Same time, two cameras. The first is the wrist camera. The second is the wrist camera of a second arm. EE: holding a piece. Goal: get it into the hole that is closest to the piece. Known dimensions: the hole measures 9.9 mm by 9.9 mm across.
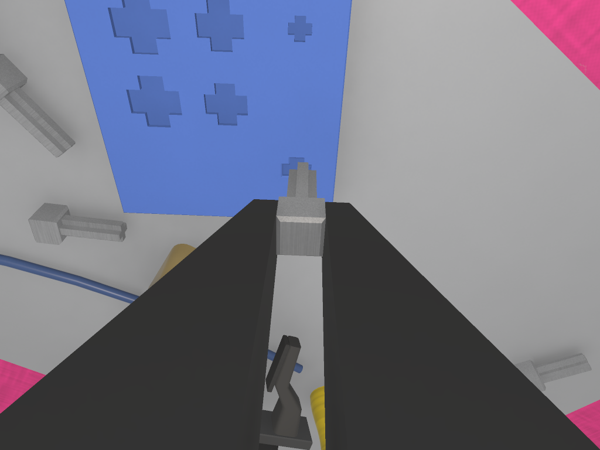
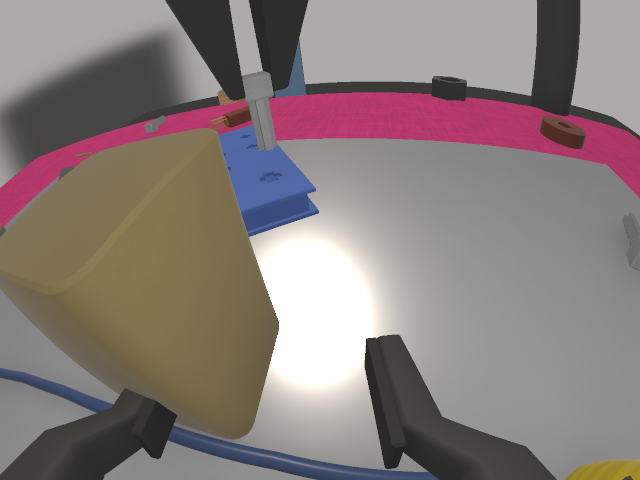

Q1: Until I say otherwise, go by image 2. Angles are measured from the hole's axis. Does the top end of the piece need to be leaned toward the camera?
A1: Yes
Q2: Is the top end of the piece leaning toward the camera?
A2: No
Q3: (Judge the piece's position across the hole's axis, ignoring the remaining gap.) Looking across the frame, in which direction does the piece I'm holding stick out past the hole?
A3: To the right.
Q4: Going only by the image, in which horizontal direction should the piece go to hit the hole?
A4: Leftward
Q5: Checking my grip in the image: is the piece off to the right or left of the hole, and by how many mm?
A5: Right, 1 mm
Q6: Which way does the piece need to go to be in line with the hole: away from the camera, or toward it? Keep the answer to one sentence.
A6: It needs to go toward the camera.
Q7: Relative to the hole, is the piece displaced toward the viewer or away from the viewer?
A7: Away from the viewer
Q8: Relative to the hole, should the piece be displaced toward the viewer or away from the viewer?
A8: Toward the viewer
